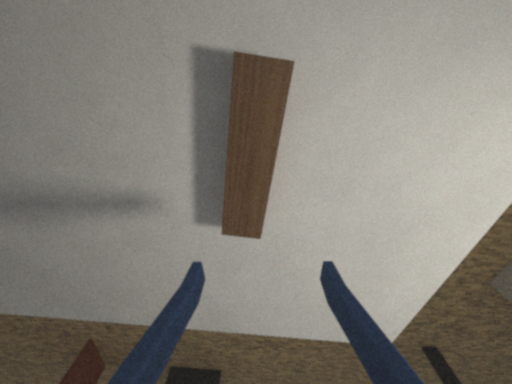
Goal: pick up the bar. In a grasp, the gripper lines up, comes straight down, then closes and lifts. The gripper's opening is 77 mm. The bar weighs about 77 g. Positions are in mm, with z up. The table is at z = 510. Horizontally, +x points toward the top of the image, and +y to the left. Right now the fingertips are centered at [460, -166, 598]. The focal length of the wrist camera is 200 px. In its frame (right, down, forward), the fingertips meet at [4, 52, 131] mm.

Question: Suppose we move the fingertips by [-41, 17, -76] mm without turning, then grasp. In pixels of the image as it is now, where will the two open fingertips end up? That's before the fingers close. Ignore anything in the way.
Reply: [210, 239] and [280, 238]

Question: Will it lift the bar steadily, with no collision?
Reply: No.

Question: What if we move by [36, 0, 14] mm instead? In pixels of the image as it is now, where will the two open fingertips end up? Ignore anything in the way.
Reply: [188, 244] and [340, 243]

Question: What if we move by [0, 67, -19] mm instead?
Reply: [120, 249] and [222, 248]

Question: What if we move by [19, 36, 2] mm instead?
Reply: [140, 251] and [267, 250]

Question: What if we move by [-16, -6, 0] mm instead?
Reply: [215, 286] and [326, 286]
